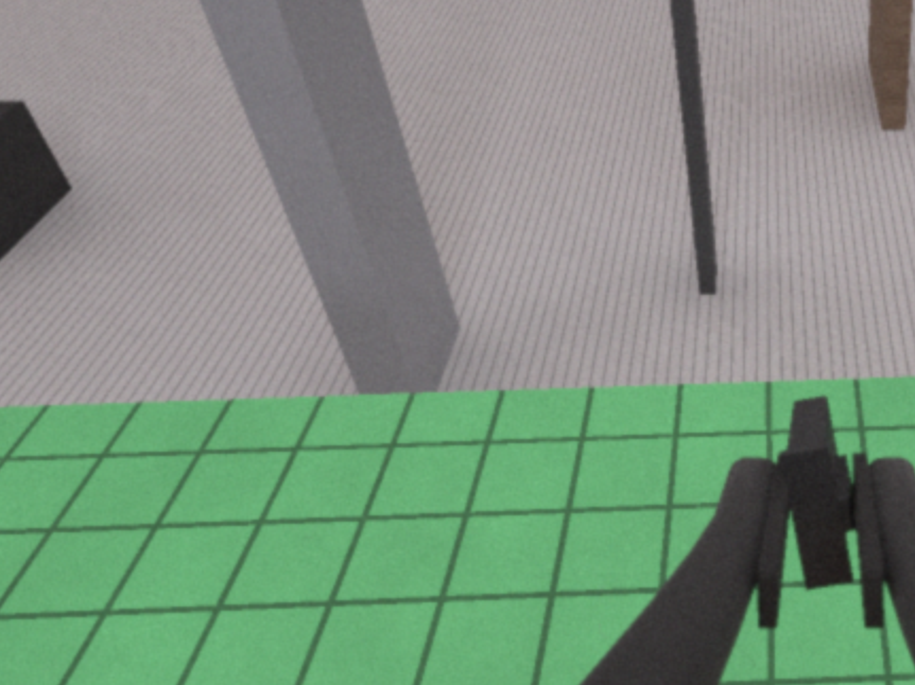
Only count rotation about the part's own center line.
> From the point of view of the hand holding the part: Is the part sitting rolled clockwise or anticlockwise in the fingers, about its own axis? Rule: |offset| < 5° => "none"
Anticlockwise

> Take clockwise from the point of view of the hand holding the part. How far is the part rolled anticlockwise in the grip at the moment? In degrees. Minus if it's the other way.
10

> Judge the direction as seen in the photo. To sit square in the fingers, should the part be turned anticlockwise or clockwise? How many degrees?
10° clockwise

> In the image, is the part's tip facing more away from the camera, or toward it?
Away

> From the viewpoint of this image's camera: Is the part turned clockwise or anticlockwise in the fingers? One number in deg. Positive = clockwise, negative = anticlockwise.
-10
